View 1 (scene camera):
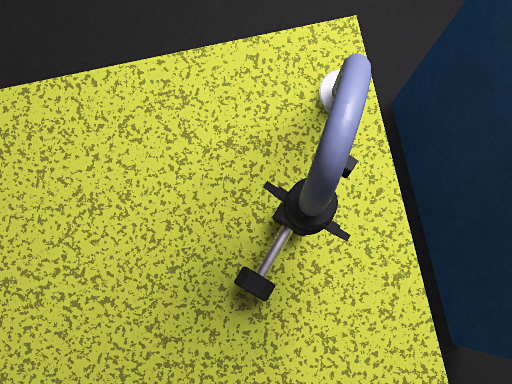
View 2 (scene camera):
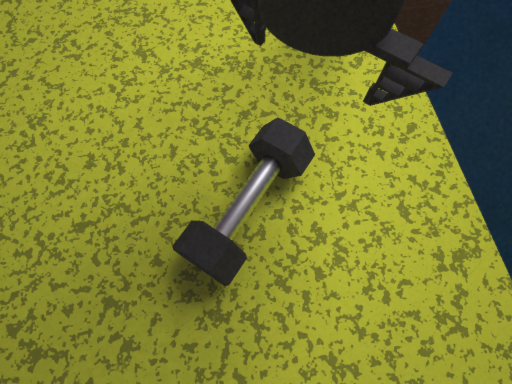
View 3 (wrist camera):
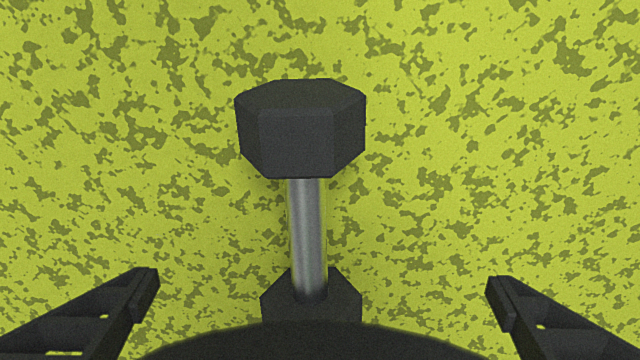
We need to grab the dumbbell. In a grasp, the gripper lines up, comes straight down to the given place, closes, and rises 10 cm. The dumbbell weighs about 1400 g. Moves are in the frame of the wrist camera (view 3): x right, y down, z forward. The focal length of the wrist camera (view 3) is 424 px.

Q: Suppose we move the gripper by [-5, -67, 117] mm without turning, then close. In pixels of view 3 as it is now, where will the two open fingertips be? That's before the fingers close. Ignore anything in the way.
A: [232, 104] and [392, 107]

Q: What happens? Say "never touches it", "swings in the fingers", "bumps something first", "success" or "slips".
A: swings in the fingers
